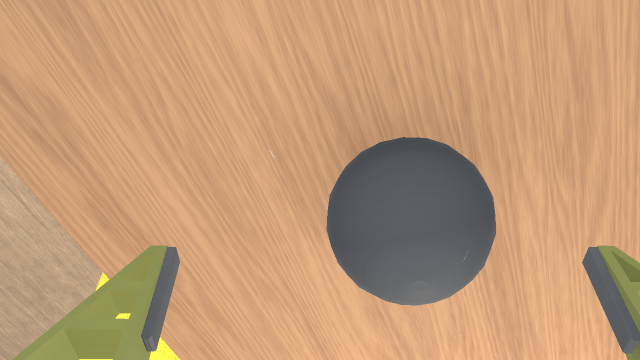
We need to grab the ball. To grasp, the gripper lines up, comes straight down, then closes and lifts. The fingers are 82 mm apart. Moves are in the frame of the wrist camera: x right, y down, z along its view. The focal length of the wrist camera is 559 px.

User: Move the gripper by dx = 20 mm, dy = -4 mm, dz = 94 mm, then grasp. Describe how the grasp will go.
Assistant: It's held firmly, and lifts cleanly.
